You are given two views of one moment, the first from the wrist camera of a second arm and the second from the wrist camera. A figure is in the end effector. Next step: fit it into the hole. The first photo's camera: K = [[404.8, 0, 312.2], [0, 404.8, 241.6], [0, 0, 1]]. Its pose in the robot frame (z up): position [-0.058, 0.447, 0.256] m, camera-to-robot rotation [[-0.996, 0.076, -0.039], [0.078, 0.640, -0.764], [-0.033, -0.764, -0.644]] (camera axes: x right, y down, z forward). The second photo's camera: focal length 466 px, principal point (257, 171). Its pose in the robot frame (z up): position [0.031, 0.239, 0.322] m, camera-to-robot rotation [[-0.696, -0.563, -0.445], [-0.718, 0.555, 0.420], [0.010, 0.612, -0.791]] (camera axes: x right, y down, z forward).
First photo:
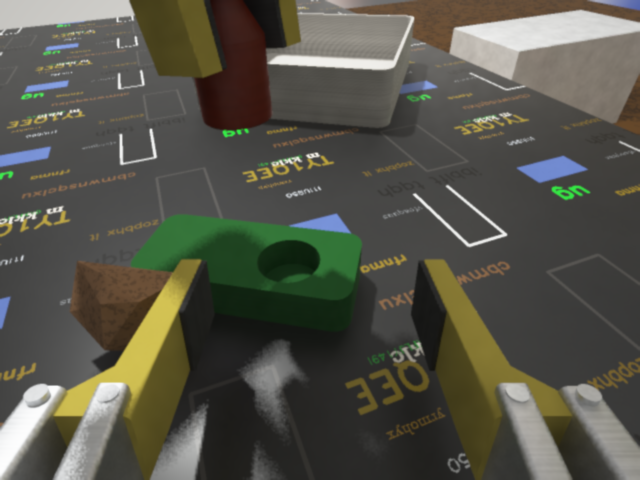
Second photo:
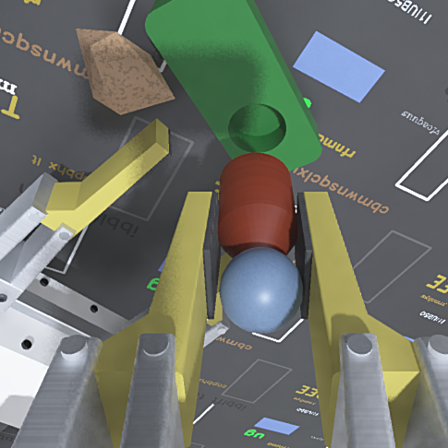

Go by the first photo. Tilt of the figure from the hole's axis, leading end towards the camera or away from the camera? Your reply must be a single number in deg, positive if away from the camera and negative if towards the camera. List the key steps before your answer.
If it were straight, the figure would be seen about 68° from end-on
It's seen about 70° from end-on
Its tail end leans 70 - 68 = 2° away from the camera, so its leading end points towards the camera
=> -2
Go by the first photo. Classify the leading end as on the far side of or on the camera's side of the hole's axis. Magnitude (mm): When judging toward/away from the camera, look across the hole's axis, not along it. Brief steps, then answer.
The first photo: leading end at (238, 117), hole at (288, 260)
The second photo: leading end at (255, 181), hole at (257, 129)
Let g be the gap along the axis, d the offset away from the first photo's camera, and s the offset to the right in the first photo
s ≈ -12.3 mm
In the first photo it looks 51.8 mm out along the axis: 0.74 g + 0.67 d + 0.03 s = 51.8
In the second photo it looks 17.6 mm out along the axis: 0.54 g - 0.62 d + 0.57 s = 17.6
Solving: g = 59.5 mm, d = 12.1 mm
=> 12.1 mm to the far side
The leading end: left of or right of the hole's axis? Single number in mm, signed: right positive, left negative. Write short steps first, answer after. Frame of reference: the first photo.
Leading end at (238, 117), hole at (288, 260)
Gap along the axis ≈ 59.7 mm
Pushed straight in, it lands at (258, 245)
Its miss has a component of 28.2 px left
Scale that way ≈ 2.29 px/mm
Offset = 28.2 / 2.29 = 12.3 mm
=> -12.3
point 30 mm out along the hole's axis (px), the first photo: (283, 202)
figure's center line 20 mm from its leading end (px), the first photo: (228, 56)
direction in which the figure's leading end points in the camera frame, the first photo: [0.04, 0.79, 0.62]
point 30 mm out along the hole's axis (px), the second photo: (258, 168)
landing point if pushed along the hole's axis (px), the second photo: (254, 96)
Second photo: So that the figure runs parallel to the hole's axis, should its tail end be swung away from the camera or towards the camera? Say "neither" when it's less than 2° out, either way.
neither
